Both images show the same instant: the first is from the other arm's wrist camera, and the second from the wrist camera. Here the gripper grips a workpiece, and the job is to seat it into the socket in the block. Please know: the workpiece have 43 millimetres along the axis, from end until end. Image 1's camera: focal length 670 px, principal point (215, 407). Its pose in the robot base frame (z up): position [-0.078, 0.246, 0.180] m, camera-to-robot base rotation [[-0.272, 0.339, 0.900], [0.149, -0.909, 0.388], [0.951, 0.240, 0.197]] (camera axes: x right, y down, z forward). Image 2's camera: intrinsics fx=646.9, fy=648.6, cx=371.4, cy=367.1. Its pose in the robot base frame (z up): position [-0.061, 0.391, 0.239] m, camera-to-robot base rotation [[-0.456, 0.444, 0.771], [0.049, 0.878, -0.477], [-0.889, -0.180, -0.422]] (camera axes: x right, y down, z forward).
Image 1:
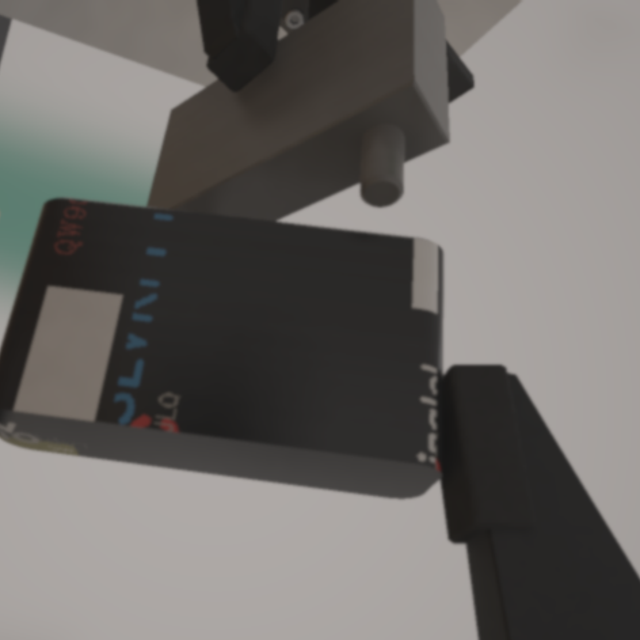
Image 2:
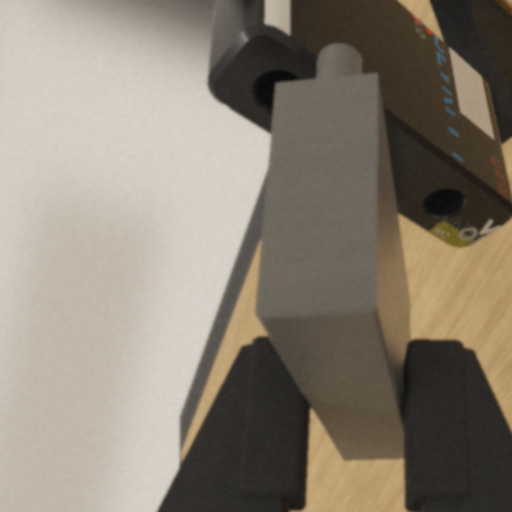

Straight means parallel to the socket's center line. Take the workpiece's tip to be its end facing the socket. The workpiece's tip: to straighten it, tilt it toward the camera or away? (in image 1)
Away, by 5.6°.

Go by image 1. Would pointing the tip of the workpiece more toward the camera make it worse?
Yes

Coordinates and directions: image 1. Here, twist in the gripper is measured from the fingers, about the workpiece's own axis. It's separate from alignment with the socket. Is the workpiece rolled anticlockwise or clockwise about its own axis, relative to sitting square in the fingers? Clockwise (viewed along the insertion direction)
Anticlockwise

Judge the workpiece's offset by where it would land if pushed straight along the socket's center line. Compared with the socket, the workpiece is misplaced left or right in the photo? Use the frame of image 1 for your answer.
Right

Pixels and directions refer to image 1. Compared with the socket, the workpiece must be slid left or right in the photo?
Left

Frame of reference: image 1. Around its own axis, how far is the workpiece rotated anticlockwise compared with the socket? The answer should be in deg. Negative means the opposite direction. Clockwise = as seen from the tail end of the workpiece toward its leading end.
-39.5

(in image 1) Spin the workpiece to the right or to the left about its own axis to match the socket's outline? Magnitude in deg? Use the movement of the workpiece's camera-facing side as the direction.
Right, 39.5°
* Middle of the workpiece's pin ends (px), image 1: (272, 241)
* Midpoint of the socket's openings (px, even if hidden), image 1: (255, 247)
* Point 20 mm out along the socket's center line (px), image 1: (269, 148)
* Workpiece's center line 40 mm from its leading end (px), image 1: (293, 76)
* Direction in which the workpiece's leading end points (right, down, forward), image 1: [-0.14, 0.87, -0.47]
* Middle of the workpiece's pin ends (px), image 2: (359, 154)
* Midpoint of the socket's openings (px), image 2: (371, 155)
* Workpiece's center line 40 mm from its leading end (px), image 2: (355, 385)
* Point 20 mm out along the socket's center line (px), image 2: (378, 252)
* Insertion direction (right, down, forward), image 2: [-0.06, -0.88, 0.47]
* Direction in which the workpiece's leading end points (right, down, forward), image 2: [0.01, -0.91, 0.41]
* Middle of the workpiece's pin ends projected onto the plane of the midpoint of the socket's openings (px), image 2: (358, 147)
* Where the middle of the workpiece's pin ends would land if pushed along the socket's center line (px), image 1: (271, 249)
